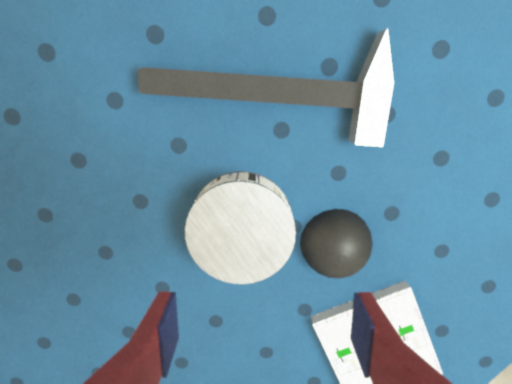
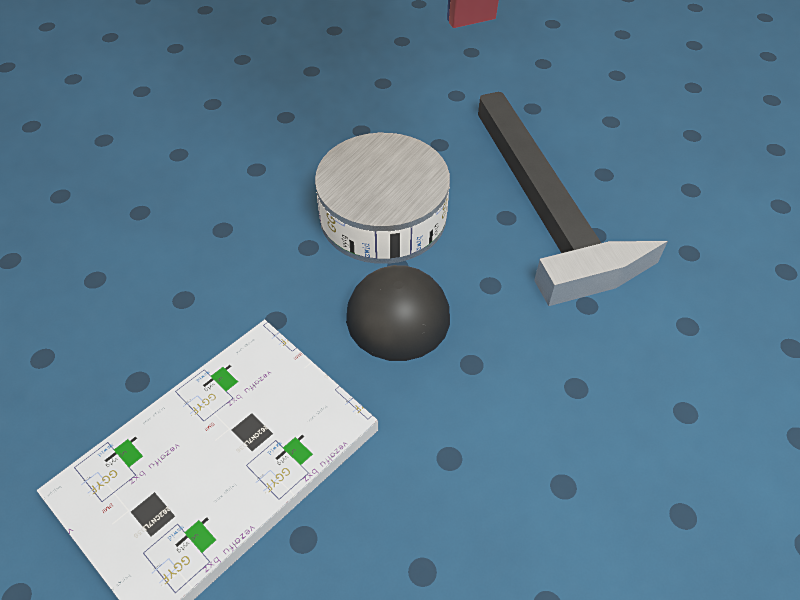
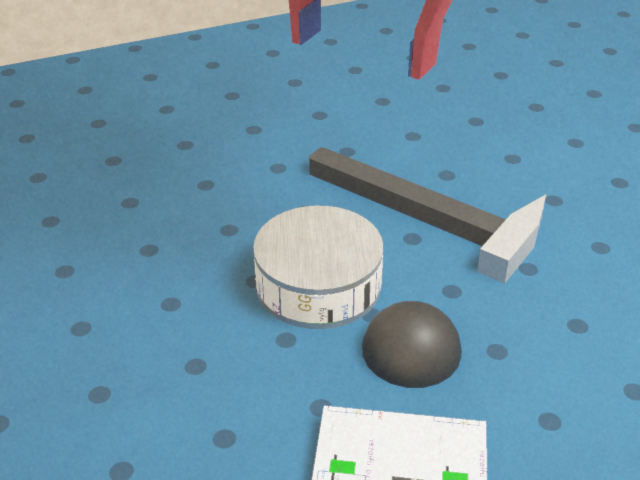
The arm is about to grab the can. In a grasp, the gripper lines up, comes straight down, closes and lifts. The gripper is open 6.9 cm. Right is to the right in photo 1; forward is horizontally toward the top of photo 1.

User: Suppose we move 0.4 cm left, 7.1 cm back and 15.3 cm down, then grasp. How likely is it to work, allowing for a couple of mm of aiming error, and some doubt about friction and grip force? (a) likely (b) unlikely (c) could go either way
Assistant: b

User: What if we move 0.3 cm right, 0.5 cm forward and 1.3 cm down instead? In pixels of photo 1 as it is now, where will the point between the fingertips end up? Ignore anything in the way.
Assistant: [271, 286]

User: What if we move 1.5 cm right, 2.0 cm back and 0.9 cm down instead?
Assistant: [297, 343]

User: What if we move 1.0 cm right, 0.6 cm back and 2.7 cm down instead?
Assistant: [284, 290]

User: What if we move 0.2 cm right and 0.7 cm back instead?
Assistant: [268, 330]

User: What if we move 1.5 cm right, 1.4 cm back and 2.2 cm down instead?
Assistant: [294, 312]

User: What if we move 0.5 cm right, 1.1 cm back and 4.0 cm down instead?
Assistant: [272, 286]
